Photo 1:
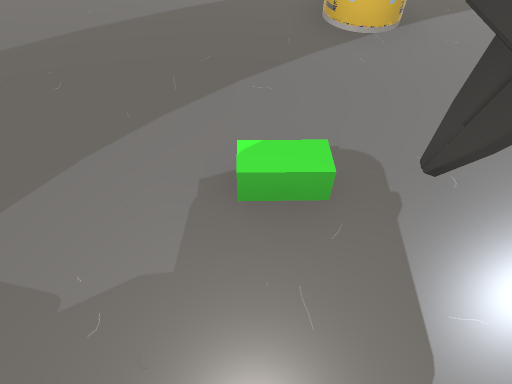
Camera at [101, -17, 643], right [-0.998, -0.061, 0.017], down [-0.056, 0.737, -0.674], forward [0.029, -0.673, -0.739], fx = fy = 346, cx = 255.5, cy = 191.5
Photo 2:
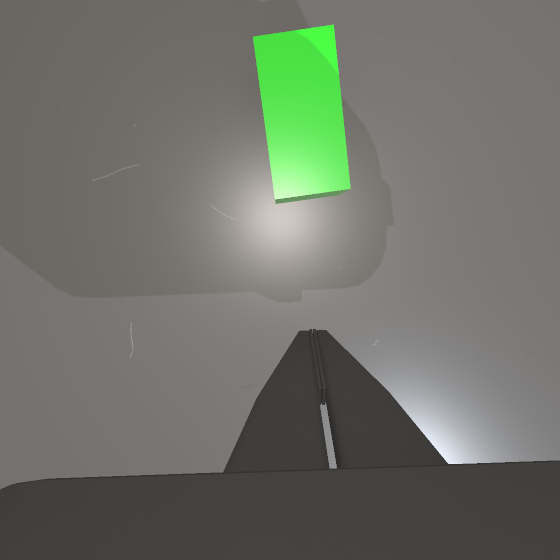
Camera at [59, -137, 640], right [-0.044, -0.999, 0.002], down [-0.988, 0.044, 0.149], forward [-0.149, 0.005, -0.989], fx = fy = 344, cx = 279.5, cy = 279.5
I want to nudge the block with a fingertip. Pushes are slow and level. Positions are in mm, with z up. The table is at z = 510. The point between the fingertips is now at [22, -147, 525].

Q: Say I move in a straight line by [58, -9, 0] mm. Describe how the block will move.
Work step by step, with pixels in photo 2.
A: The push goes from [312, 336] to [334, 162].
In photo 2, it goes mostly up.
The center of mass is at [301, 125]. Projected to the push's height, it's at [302, 120].
The push's line passes right of the center of mass.
Pushing up, right of the center of mass, turns it counterclockwise.
Answer: It slides, and turns counterclockwise by about 10° (seen from above).
